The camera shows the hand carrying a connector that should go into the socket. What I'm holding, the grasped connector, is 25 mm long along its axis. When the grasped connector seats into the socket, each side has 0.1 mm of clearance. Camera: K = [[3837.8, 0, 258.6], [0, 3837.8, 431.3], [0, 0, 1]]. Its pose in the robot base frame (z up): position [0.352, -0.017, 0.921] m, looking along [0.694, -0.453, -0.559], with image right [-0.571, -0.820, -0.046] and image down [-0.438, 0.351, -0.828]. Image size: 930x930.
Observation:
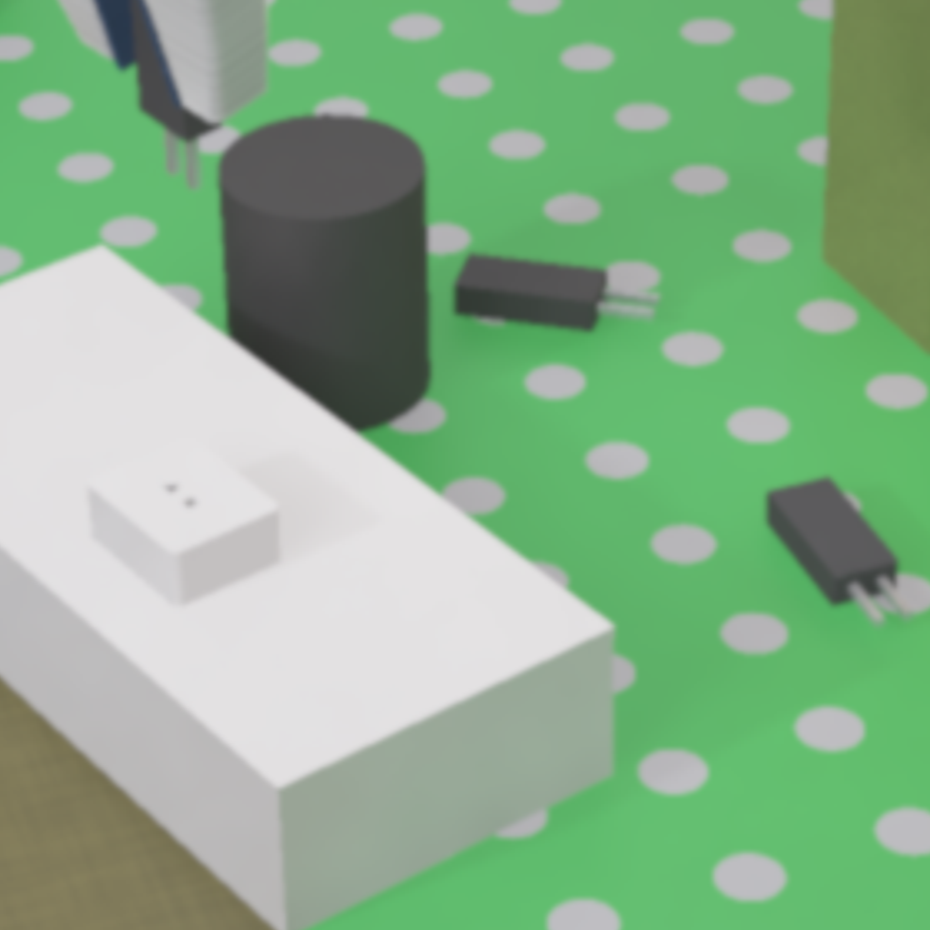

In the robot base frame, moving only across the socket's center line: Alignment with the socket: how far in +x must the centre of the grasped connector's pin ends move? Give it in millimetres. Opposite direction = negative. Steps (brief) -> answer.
Move right ≈ -2.5 mm, along [-0.53, -0.85, 0.00]
Move away from the camera ≈ -0.2 mm, along [0.85, -0.53, 0.00]
x: -2.5 × -0.53 + -0.2 × 0.85 = 1.2 mm
=> 1.2

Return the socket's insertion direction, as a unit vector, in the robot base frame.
[0.00, 0.00, -1.00]

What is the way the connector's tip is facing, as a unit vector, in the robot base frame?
[0.05, -0.03, -1.00]

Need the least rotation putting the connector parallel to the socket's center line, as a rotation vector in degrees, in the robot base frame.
[2, 3, 0]

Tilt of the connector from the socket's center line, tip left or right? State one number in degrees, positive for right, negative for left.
0

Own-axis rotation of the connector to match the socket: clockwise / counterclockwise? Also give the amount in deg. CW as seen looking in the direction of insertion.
Unclear from this view: probably between 7 deg clockwise and 25 deg counterclockwise. I'd look again from closer, or from another side.

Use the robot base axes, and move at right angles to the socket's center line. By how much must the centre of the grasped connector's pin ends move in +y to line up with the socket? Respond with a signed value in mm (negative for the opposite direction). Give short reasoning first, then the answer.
Move right ≈ -2.5 mm, along [-0.53, -0.85, 0.00]
Move away from the camera ≈ -0.2 mm, along [0.85, -0.53, 0.00]
y: -2.5 × -0.85 + -0.2 × -0.53 = 2.2 mm
=> 2.2

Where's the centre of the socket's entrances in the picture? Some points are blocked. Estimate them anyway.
(181, 493)

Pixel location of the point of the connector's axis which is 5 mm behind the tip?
(181, 137)

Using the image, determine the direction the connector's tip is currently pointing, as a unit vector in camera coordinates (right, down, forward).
[0.04, 0.79, 0.61]

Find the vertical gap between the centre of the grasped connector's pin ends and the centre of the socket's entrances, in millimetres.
38.5 mm

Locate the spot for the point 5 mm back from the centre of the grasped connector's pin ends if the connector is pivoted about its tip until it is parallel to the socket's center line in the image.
(181, 136)

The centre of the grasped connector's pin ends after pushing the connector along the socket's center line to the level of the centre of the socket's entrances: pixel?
(204, 491)
